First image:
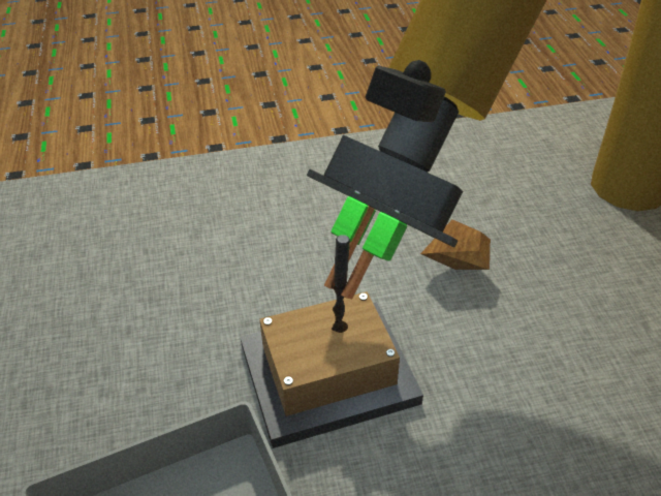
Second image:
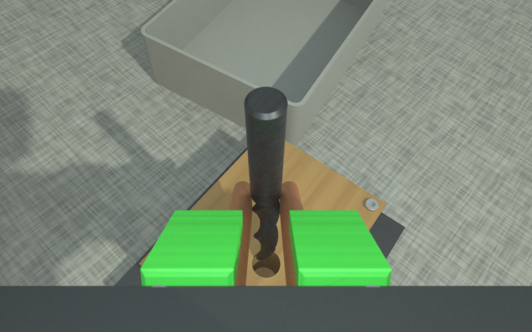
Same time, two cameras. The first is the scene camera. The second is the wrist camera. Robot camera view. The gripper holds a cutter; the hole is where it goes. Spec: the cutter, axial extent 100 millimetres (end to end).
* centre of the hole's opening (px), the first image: (340, 326)
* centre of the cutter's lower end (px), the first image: (337, 329)
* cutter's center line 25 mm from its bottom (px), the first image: (338, 308)
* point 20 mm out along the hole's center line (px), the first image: (340, 309)
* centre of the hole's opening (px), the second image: (266, 263)
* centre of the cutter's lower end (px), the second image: (265, 252)
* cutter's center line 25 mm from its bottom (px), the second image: (265, 230)
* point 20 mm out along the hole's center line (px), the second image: (268, 247)
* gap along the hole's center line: 1 mm
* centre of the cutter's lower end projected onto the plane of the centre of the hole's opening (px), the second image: (265, 253)
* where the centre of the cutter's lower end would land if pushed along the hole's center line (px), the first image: (337, 330)

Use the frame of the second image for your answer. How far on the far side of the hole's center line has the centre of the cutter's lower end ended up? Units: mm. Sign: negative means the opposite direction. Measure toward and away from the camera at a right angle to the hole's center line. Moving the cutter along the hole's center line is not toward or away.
4

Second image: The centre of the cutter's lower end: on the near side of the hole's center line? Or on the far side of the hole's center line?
far side

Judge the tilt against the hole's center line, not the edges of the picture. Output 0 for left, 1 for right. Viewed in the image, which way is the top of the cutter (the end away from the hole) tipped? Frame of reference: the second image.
0

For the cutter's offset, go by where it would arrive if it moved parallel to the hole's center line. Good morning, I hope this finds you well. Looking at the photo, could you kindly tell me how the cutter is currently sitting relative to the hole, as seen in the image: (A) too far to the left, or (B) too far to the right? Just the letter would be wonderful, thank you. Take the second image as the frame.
A

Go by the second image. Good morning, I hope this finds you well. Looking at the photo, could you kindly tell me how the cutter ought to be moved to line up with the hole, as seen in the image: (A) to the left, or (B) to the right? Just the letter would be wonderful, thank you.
B
